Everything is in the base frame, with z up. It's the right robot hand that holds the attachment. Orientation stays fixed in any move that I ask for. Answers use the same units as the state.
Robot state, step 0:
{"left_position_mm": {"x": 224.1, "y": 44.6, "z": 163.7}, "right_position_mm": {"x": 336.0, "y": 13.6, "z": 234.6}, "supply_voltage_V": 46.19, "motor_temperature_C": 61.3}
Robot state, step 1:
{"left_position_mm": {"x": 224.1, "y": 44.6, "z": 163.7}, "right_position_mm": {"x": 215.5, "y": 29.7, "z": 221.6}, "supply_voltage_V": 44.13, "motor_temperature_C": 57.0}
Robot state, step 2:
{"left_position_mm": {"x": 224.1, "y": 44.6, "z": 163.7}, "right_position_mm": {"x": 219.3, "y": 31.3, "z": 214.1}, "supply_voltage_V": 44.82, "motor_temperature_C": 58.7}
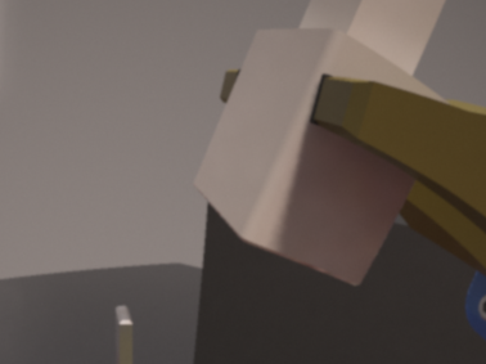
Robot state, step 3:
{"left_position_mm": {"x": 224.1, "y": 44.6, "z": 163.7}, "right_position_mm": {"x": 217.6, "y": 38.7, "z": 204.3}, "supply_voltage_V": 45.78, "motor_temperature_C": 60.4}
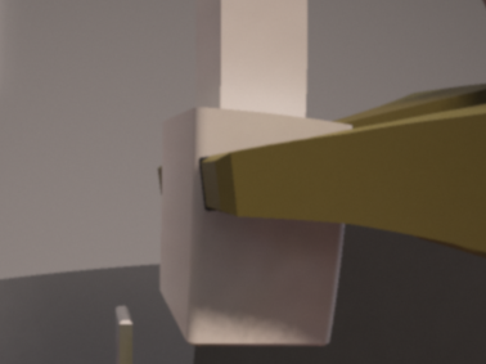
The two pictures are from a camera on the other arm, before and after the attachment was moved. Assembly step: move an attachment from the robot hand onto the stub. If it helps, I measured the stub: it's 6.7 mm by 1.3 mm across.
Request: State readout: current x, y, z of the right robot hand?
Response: {"x": 217.6, "y": 38.7, "z": 204.3}
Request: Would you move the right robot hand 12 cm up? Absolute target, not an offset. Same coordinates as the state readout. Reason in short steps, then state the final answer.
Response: Now at {"x": 217.6, "y": 38.7, "z": 204.3}
Move by {"x": 0.0, "y": 0.0, "z": 120.0}
x: 217.6 + 0.0 = 217.6
y: 38.7 + 0.0 = 38.7
z: 204.3 + 120.0 = 324.3
Answer: {"x": 217.6, "y": 38.7, "z": 324.3}
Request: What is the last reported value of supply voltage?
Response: 45.78 V
